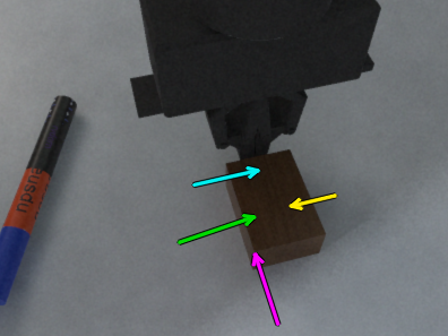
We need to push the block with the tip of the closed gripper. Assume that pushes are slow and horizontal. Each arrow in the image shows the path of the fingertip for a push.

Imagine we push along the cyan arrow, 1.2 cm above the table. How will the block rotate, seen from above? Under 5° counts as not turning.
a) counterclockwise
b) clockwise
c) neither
b
